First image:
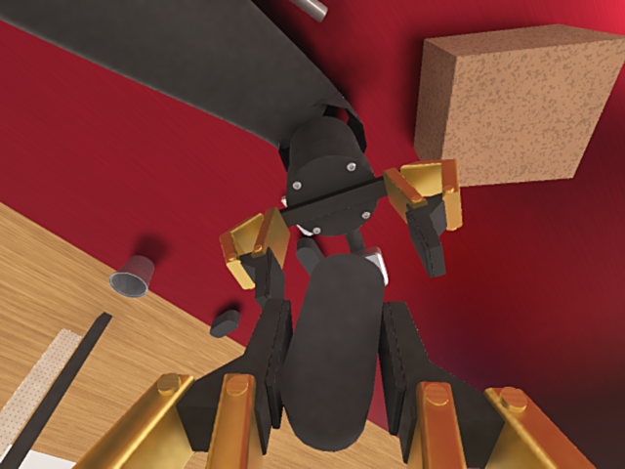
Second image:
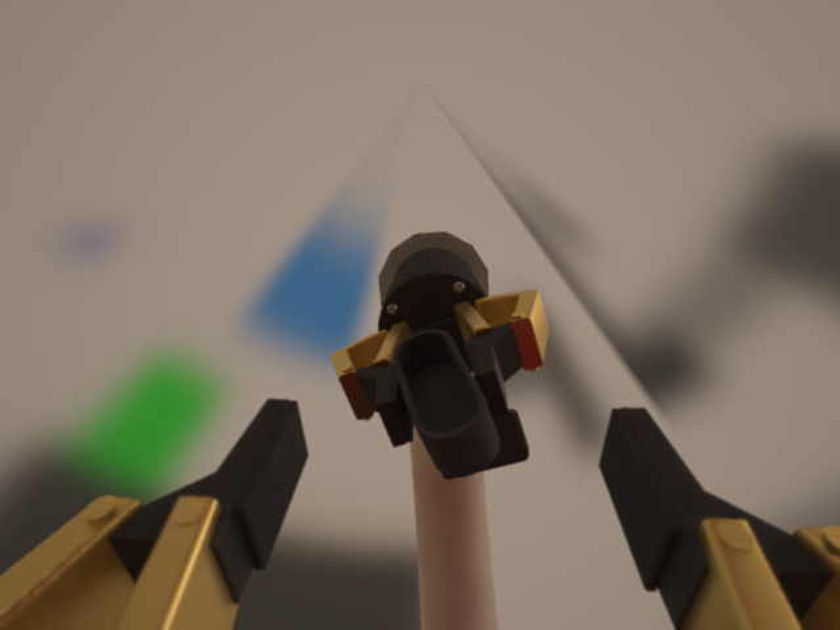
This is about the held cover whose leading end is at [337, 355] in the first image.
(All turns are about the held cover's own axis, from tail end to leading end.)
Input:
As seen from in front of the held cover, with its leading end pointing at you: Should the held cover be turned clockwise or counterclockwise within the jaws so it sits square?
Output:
Clockwise
